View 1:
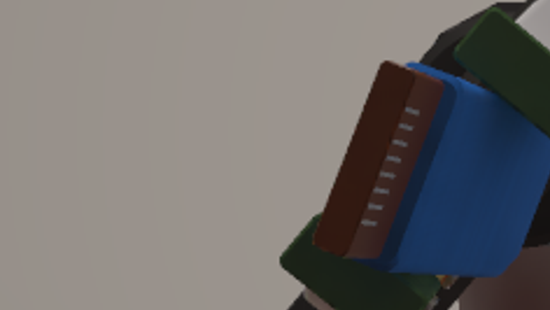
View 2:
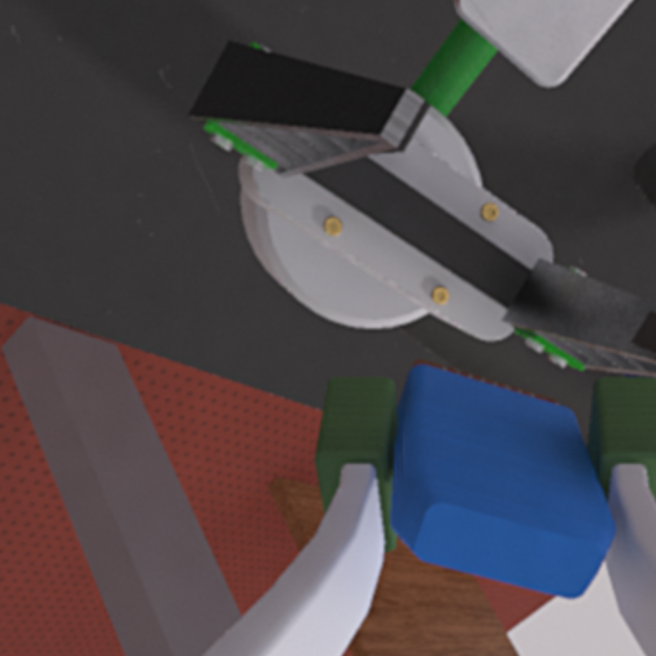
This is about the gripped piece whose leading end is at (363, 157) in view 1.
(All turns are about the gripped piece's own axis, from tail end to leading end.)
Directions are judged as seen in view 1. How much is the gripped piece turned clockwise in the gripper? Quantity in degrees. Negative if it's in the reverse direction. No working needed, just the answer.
-19

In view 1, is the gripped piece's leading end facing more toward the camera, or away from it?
toward
